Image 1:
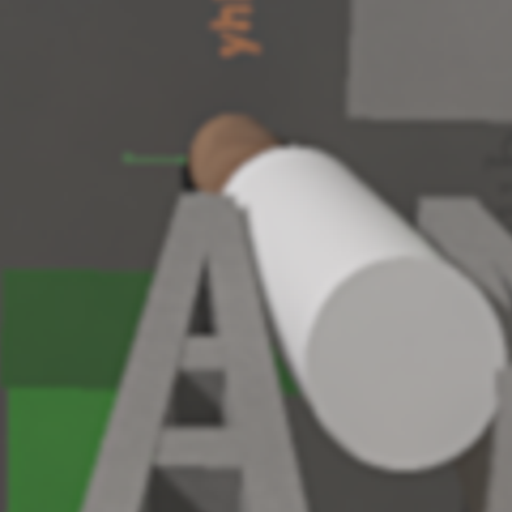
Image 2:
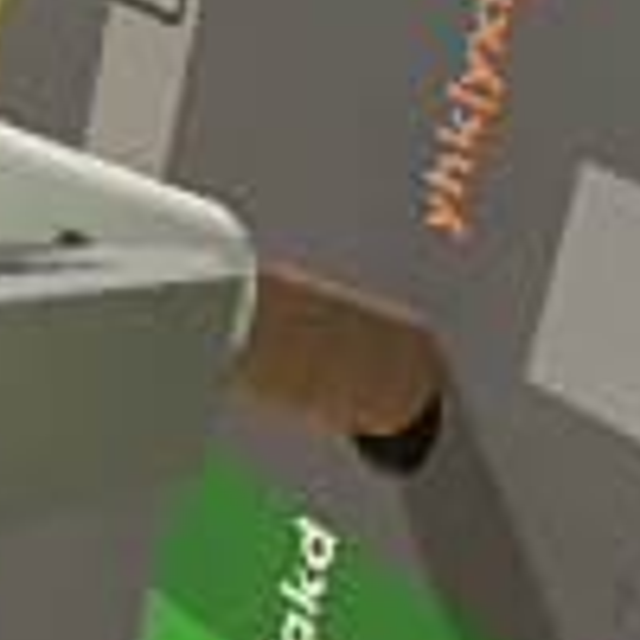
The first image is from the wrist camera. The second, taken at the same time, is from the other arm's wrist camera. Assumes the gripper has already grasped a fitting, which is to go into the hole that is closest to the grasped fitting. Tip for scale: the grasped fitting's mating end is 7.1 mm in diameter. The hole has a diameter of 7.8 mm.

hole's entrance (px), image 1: [229, 178]
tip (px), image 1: [234, 159]
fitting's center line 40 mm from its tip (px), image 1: [401, 356]
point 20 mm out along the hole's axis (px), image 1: [264, 341]
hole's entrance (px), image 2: [392, 409]
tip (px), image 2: [388, 372]
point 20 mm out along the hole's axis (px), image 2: [99, 424]
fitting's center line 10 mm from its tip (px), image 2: [274, 336]
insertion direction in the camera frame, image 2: [0.84, -0.06, 0.54]
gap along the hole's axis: 1.1 mm
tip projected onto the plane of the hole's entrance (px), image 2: [404, 372]
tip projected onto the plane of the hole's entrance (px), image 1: [232, 151]
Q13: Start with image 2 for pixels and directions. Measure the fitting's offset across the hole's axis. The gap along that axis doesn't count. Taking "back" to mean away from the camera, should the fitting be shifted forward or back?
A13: back
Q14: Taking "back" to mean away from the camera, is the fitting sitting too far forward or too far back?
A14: too far forward
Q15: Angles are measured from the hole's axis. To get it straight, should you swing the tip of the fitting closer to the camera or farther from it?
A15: closer
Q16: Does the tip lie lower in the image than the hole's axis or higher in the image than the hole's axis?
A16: higher
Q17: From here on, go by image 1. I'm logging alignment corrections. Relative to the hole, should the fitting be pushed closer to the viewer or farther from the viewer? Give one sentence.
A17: It should be pushed farther from the viewer.
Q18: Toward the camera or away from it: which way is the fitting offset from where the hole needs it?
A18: Toward
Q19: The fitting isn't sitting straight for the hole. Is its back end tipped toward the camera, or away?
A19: Toward
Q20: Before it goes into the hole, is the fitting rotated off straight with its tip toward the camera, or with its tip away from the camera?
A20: It's rotated with its tip away from the camera.
